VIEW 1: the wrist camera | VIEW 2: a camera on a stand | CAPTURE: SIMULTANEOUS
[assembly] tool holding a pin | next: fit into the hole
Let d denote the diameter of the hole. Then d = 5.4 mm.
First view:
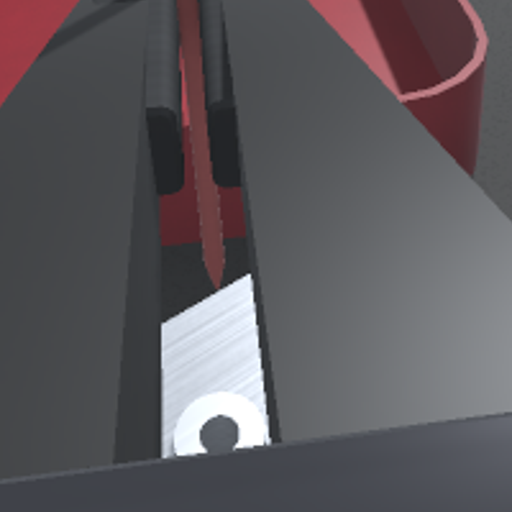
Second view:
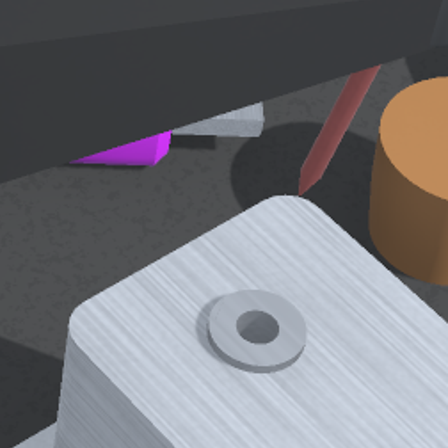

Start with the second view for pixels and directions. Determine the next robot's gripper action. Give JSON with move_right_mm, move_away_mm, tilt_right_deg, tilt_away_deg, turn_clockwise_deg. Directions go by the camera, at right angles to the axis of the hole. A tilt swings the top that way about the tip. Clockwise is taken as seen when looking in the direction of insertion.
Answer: {"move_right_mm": -1.1, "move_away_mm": 1.4, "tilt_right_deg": -11, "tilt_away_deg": -5, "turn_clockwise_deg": 0}
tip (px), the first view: x=217, y=288
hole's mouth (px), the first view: x=219, y=434
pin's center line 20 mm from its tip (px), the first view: x=201, y=138
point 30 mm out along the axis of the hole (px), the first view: x=200, y=273
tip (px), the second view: x=299, y=194
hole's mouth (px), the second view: x=257, y=327
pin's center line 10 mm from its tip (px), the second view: x=331, y=133
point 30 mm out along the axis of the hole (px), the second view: x=296, y=163
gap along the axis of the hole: 2.67 cm
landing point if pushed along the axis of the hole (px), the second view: x=264, y=337
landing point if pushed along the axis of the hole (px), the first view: x=232, y=429
